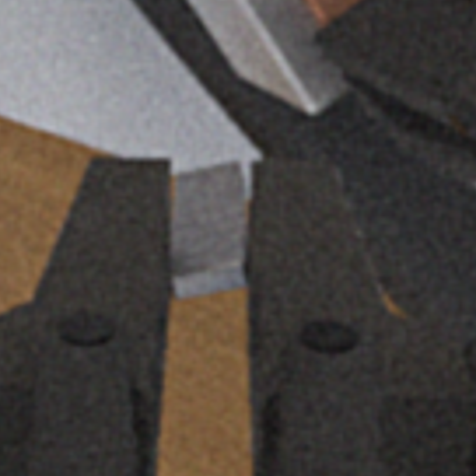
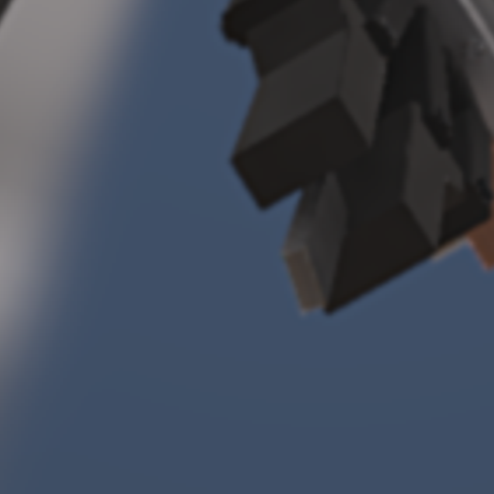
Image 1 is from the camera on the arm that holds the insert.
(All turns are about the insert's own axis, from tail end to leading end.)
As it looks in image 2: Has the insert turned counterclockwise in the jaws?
no
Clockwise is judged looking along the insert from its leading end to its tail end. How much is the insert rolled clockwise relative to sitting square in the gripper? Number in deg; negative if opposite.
14
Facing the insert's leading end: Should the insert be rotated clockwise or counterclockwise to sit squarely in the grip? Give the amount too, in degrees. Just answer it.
counterclockwise, 14°
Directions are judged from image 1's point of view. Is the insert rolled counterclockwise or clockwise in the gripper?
counterclockwise
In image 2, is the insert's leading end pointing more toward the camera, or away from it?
toward
